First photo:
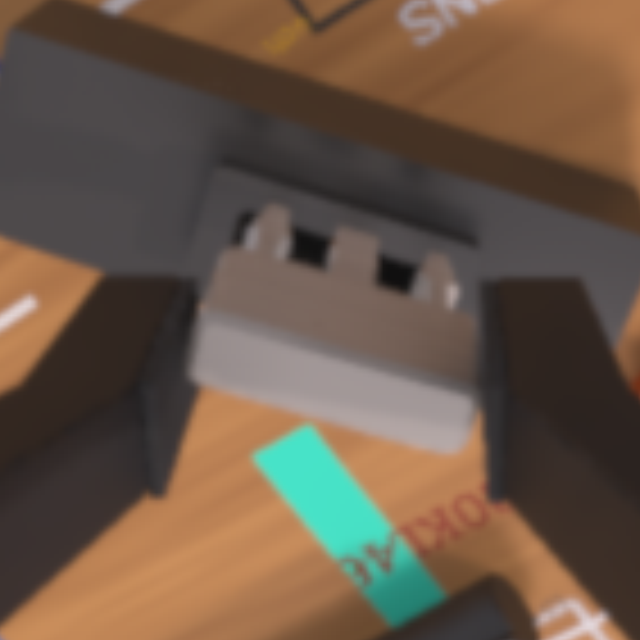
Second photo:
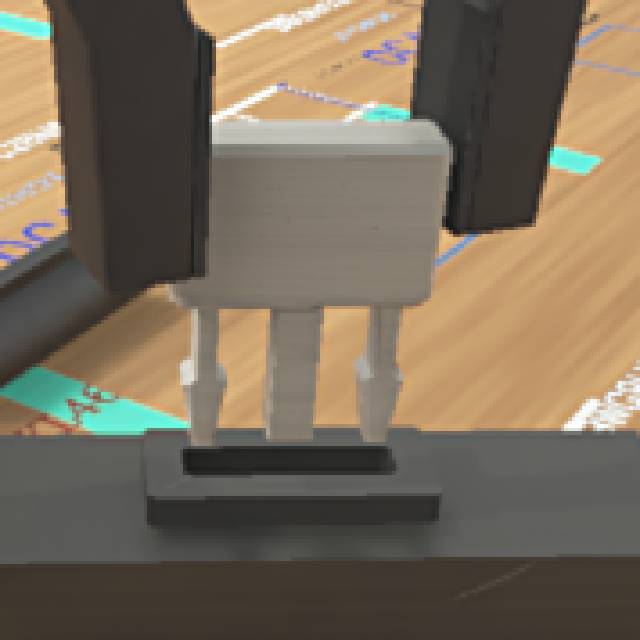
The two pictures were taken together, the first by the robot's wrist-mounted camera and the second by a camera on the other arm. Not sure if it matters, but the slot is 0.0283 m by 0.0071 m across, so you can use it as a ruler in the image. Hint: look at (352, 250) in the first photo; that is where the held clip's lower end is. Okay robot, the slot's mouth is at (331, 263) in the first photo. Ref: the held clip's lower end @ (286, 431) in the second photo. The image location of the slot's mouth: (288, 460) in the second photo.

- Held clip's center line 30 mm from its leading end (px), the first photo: (337, 351)
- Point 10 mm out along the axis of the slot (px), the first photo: (326, 292)
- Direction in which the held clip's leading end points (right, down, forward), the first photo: [0.00, -0.29, 0.96]
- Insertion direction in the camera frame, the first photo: [0.00, -0.29, 0.96]
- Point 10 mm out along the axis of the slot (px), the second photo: (294, 394)
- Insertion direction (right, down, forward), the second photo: [-0.02, 0.82, 0.57]
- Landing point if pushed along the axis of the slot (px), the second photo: (281, 485)
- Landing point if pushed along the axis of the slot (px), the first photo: (355, 228)
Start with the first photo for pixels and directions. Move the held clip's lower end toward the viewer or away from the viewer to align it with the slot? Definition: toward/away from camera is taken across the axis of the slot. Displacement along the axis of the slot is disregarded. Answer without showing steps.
Away
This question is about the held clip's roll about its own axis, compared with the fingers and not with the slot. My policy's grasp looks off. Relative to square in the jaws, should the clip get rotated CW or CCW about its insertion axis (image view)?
CCW
